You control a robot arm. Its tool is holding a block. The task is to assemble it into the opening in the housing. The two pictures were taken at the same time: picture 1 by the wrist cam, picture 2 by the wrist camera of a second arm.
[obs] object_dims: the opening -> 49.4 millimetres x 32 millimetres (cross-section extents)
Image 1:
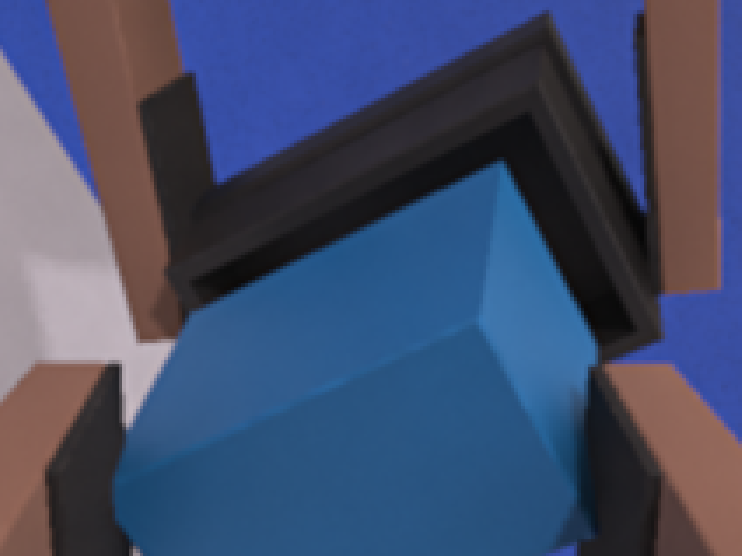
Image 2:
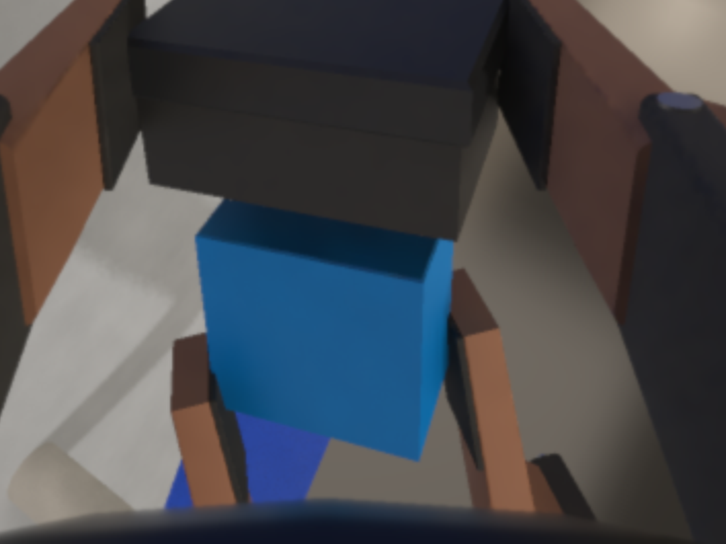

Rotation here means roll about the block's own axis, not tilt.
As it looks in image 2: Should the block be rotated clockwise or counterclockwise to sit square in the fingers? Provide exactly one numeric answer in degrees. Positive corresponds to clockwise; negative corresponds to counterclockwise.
-30

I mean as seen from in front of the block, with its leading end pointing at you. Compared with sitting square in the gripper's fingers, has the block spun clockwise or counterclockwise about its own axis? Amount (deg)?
Clockwise, 30°

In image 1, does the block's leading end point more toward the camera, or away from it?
Away

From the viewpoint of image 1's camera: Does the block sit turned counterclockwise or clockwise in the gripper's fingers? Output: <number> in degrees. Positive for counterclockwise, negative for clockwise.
30
